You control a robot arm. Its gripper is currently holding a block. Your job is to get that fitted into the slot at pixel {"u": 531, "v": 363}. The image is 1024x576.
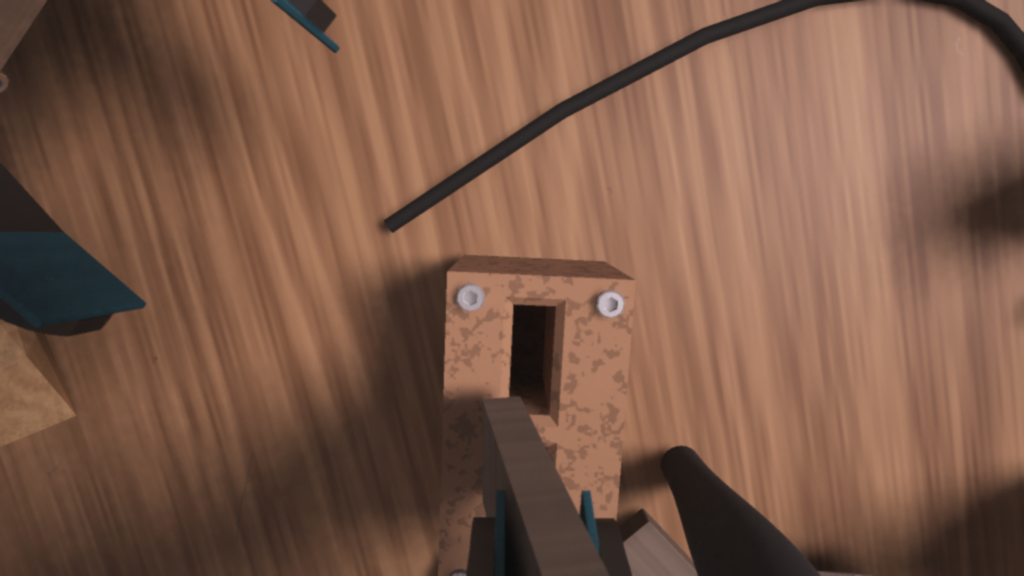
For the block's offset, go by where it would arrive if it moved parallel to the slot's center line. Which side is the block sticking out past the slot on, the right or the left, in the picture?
left
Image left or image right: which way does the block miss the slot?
Image left
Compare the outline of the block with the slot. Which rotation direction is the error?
Counterclockwise
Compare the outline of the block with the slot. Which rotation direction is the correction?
Clockwise
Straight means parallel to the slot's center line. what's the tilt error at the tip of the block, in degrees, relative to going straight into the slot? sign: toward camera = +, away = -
+5°
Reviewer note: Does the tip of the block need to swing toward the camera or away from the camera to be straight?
The tip needs to swing 5° away from the camera.
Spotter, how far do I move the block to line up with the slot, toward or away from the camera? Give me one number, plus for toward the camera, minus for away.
+16.9 mm
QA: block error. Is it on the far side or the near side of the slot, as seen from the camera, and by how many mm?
Far side, 16.9 mm
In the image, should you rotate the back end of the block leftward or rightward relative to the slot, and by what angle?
Leftward, 11°
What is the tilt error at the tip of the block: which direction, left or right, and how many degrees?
Left, 11°
